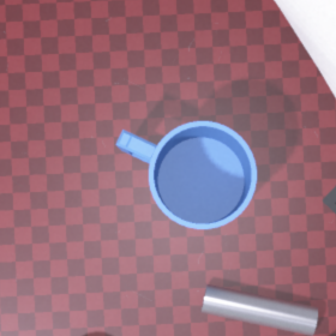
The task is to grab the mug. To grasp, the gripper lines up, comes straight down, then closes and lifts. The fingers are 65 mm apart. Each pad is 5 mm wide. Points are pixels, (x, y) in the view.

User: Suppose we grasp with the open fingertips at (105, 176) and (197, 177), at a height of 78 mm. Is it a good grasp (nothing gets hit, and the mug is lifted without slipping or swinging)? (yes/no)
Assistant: yes
